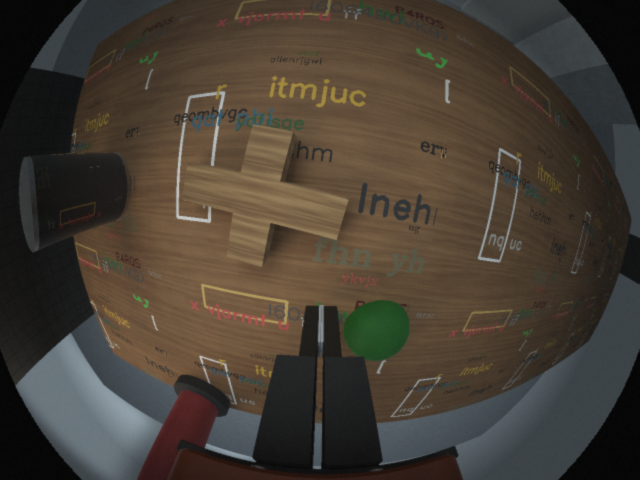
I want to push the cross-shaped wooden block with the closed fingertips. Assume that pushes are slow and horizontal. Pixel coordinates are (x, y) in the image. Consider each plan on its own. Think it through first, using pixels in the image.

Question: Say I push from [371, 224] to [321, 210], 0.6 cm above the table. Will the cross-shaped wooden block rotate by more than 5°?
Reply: Center of mass: [259, 196]
Looking along the push, its line passes 0.1 cm right of the center of mass.
That leaves almost no lever to turn it.
Answer: No

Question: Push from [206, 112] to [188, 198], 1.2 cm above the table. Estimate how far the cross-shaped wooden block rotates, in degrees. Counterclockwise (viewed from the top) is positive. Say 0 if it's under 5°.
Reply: Center of mass: [259, 196]
Looking along the push, its line passes 5.5 cm right of the center of mass.
Pushing on the right turns it counterclockwise.
Answer: 27

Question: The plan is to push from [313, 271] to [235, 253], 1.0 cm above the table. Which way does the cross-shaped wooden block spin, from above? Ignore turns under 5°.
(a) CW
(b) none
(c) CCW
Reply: Center of mass: [259, 196]
Looking along the push, its line passes 4.5 cm left of the center of mass.
Pushing on the left turns it clockwise.
Answer: a

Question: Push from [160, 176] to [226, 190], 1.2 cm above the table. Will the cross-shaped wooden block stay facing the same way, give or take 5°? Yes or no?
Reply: Center of mass: [259, 196]
Looking along the push, its line passes 0.1 cm right of the center of mass.
That leaves almost no lever to turn it.
Answer: Yes

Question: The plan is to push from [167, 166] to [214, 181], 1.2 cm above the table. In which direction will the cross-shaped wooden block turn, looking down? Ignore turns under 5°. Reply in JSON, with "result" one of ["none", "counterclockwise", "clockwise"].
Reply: Center of mass: [259, 196]
Looking along the push, its line passes 0.1 cm left of the center of mass.
That leaves almost no lever to turn it.
Answer: {"result": "none"}
